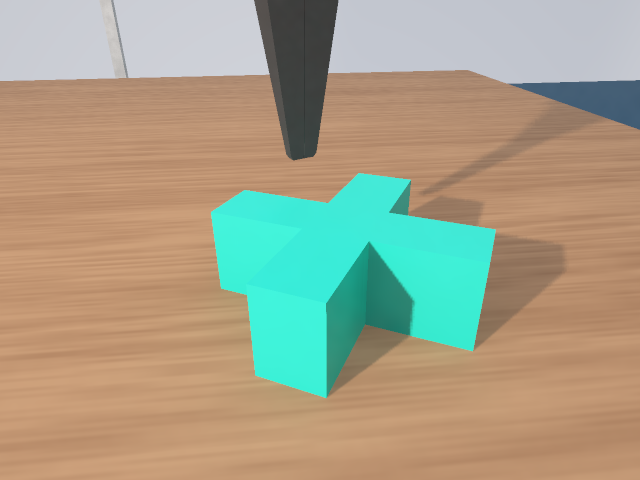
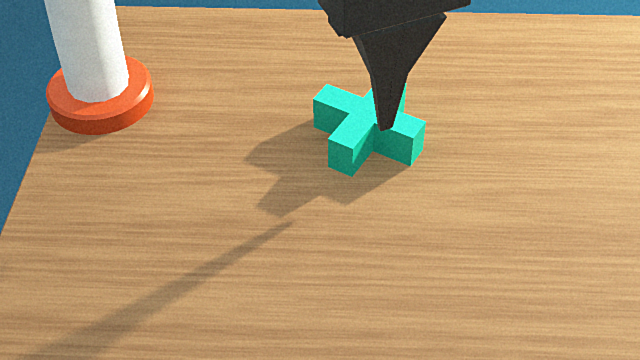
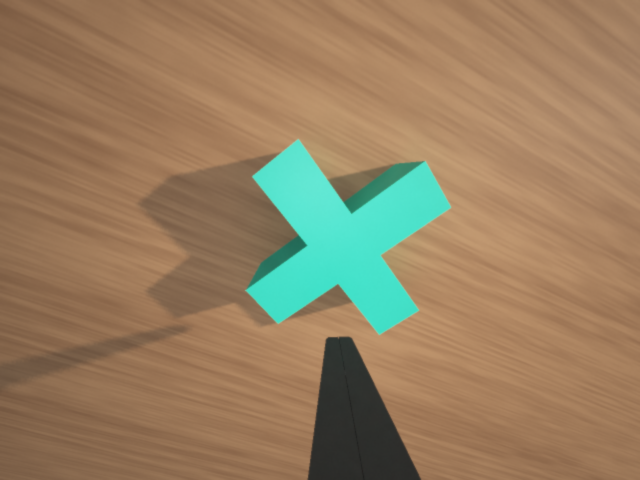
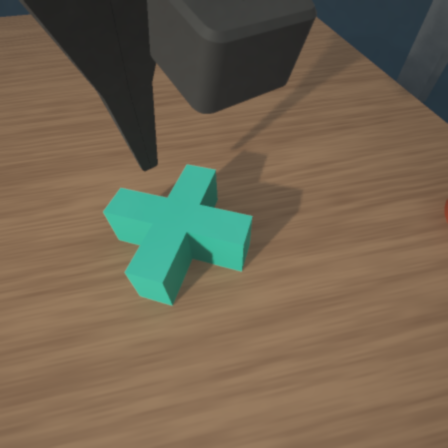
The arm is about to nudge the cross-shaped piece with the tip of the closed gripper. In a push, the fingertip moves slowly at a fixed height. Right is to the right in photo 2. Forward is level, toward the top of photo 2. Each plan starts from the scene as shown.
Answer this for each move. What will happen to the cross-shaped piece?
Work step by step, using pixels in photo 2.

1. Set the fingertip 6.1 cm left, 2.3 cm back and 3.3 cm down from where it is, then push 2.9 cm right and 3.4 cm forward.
Center of mass: [367, 124]
Path: [306, 180] to [343, 150]
The line of the push goes through the center of mass.
That leaves almost no lever to turn it.
Answer: It slides along with almost no turn.

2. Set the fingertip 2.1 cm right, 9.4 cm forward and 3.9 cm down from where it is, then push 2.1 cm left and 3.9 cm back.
Center of mass: [367, 124]
Path: [401, 87] to [379, 117]
The line of the push goes through the center of mass.
That leaves almost no lever to turn it.
Answer: It slides along with almost no turn.

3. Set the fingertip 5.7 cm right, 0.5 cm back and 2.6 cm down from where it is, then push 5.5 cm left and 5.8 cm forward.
Center of mass: [367, 124]
Path: [456, 156] to [383, 108]
Looking along the push, its line passes 2.3 cm right of the center of mass.
Pushing on the right turns it counterclockwise.
Answer: It slides, and turns counterclockwise by about 30° (seen from above).

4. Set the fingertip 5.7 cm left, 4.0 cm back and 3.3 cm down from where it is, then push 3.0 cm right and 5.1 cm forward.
Center of mass: [367, 124]
Path: [311, 195] to [349, 149]
Looking along the push, its line passes 0.1 cm left of the center of mass.
That leaves almost no lever to turn it.
Answer: It slides along with almost no turn.
